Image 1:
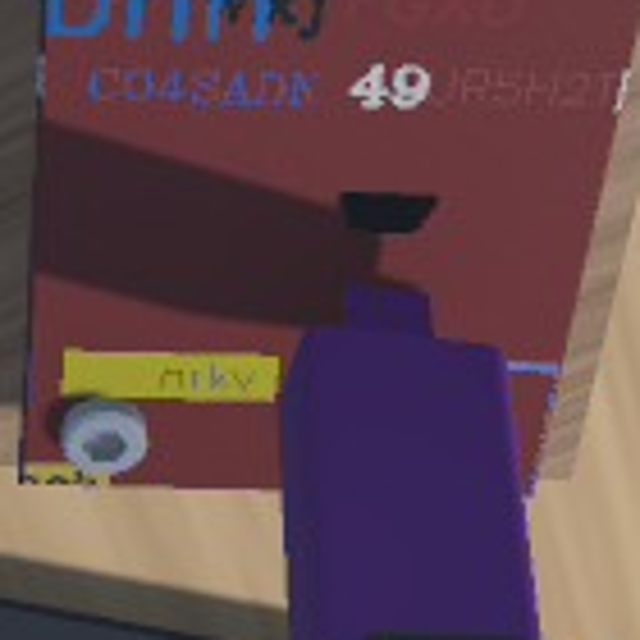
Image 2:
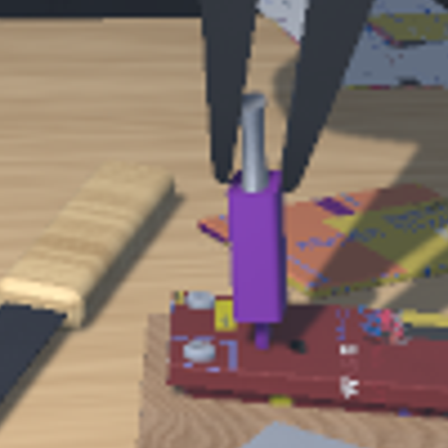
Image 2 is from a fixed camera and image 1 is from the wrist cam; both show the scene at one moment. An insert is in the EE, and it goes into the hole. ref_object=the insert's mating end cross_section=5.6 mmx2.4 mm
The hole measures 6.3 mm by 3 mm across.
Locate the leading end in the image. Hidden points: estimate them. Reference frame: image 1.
(382, 300)
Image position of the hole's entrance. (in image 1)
(385, 212)
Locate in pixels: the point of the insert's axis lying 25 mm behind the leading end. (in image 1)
(410, 616)
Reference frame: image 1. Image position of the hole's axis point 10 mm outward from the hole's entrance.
(401, 314)
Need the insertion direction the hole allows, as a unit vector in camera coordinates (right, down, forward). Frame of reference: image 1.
[0.02, -0.69, 0.72]
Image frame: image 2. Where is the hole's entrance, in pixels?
(297, 347)
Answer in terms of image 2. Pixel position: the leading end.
(262, 343)
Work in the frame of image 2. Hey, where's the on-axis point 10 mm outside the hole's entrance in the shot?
(303, 297)
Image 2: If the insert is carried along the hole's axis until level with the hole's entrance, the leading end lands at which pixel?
(262, 345)
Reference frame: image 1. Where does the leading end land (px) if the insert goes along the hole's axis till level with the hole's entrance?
(381, 297)
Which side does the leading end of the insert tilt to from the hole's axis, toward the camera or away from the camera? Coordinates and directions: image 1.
Toward
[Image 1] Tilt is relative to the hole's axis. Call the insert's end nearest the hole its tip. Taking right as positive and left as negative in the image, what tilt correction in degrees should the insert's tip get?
-3°
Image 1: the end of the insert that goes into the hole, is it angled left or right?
right
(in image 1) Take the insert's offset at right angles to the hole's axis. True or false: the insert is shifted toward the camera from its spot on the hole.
False
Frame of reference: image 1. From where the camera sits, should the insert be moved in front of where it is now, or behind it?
in front
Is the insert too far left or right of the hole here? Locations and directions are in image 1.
left
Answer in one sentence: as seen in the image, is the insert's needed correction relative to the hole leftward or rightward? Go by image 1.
Its needed correction is rightward.
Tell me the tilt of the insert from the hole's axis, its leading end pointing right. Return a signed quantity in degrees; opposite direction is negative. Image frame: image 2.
8
